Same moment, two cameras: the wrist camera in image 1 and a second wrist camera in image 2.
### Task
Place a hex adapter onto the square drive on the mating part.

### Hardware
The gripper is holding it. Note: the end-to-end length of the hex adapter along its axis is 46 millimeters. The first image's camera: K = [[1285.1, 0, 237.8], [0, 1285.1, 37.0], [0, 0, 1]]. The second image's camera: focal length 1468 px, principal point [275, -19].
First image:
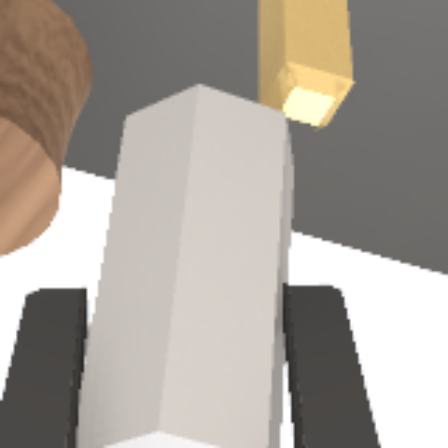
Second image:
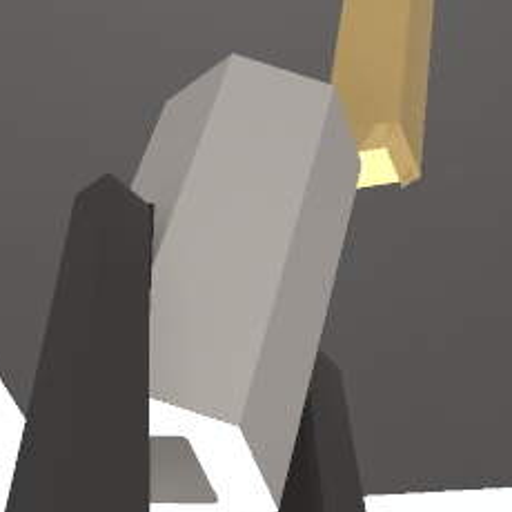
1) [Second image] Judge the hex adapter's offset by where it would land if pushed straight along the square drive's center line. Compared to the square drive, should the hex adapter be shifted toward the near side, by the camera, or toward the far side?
Toward the far side, 4 mm.
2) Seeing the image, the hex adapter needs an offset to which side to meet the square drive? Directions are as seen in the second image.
The right
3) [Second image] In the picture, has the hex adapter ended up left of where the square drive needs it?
Yes
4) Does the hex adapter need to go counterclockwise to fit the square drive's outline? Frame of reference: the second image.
Yes
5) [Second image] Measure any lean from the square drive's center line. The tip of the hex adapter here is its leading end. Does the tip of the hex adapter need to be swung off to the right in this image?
No.
